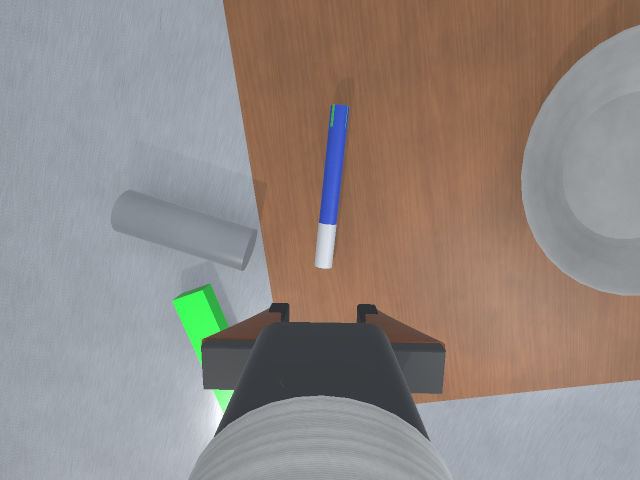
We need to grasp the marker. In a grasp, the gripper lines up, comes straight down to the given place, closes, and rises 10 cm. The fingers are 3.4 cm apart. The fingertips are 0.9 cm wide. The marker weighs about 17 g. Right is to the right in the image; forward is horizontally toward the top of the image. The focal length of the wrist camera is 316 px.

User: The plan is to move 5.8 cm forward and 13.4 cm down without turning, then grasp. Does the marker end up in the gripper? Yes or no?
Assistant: Yes

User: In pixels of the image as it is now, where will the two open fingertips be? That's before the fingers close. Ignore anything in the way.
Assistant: (305, 192) and (343, 192)

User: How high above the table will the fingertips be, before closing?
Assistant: 0.6 cm
